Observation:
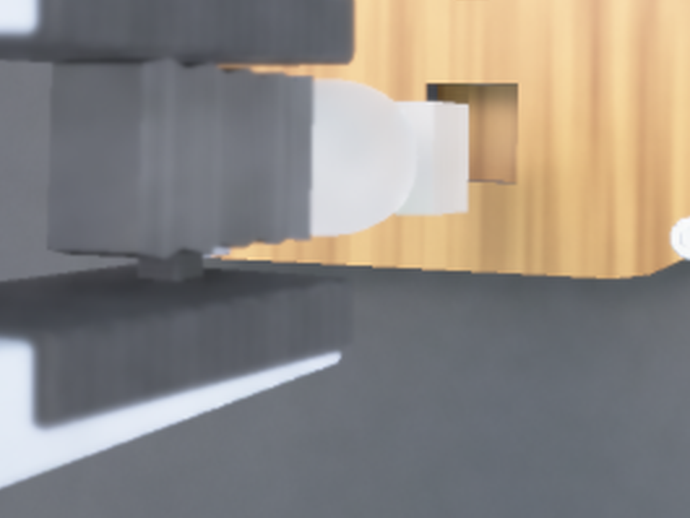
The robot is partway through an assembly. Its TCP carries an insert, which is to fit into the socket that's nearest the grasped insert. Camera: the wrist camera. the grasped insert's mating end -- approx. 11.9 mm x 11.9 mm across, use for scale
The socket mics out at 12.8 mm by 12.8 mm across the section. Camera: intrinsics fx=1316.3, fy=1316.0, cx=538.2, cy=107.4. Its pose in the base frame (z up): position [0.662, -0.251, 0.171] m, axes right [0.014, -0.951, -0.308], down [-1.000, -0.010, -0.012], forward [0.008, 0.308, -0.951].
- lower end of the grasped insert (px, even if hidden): (421,157)
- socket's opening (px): (470,132)
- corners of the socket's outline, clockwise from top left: (425,83), (518,83), (516,183), (424,180)
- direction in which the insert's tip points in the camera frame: [0.32, 0.04, 0.95]
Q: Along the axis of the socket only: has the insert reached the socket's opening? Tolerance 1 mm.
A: no
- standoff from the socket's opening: 20.3 mm
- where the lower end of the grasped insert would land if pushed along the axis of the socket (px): (483,153)
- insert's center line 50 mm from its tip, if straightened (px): (169,172)
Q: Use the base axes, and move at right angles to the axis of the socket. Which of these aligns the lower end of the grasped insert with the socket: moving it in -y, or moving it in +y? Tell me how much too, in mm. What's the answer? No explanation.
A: +y, 1.8 mm
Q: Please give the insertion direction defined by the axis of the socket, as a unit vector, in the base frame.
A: [0.00, 0.00, -1.00]
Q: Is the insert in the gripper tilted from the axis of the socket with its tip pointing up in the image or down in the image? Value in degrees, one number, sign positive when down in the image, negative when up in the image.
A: 1
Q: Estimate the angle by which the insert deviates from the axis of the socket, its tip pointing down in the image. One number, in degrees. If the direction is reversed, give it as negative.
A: 1
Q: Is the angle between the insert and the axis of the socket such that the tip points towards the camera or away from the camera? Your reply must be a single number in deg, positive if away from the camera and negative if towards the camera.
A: -1
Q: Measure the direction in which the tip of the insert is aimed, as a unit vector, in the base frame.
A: [-0.02, -0.01, -1.00]
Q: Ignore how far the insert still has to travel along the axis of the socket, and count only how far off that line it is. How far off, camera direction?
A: 1.6 mm too close to the camera.
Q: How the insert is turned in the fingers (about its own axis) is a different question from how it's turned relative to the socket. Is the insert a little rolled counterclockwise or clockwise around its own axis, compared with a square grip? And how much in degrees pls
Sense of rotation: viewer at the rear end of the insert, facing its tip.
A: 0°
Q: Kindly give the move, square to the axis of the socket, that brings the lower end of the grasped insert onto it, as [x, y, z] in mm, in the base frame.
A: [2.7, 1.8, 0.0]
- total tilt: 2°
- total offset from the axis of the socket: 3.2 mm
